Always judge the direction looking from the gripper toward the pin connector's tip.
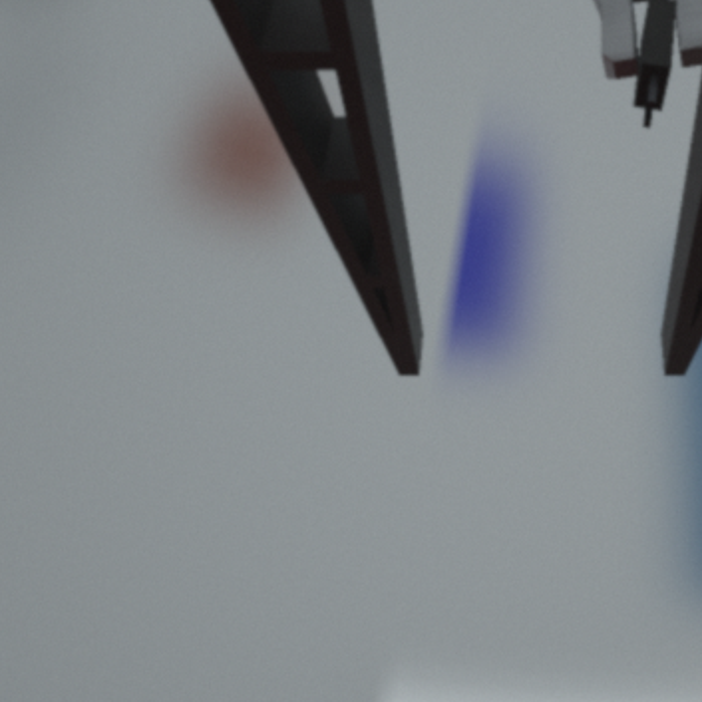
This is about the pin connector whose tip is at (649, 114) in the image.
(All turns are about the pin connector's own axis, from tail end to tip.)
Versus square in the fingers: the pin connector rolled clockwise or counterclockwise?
Counterclockwise

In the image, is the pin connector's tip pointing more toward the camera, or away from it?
Toward
